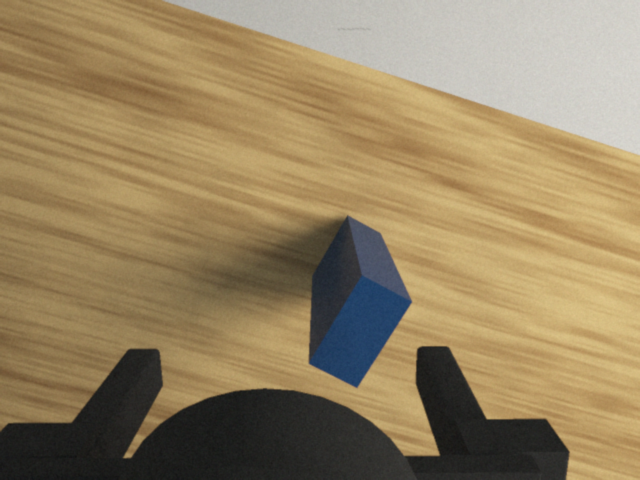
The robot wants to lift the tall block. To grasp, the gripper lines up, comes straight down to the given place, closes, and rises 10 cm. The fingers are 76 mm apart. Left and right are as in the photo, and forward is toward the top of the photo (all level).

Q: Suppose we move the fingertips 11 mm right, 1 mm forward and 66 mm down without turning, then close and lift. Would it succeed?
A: Yes.

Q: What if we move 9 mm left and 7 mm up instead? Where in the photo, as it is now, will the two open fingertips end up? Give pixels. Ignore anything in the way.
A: (126, 377) and (388, 375)

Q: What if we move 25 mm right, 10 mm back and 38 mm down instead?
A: (260, 340) and (461, 338)

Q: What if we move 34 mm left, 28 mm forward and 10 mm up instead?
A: (19, 288) and (300, 286)

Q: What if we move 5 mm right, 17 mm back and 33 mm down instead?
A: (207, 364) and (411, 362)

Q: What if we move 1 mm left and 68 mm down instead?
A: (205, 288) and (383, 286)

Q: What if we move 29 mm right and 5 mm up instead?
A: (259, 373) and (518, 371)

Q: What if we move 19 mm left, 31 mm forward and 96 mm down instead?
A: (177, 204) and (340, 203)

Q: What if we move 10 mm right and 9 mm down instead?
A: (202, 351) and (440, 349)
